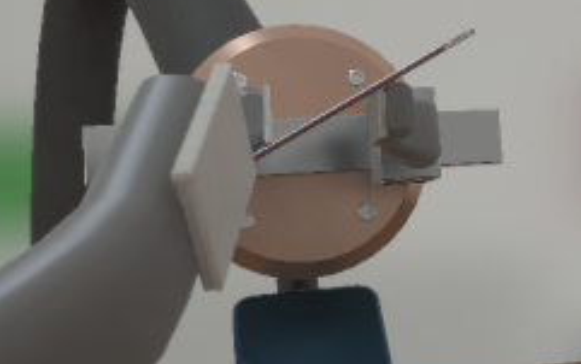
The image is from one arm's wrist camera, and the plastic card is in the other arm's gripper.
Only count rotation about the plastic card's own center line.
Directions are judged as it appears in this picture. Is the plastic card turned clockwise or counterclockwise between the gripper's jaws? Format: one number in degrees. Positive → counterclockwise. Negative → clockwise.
28.3
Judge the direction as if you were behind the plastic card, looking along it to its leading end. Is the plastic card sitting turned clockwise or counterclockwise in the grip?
clockwise
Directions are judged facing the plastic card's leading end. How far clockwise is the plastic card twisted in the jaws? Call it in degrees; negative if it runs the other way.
-28.3
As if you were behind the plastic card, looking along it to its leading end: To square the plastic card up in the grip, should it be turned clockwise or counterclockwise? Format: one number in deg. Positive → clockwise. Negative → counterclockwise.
-28.3
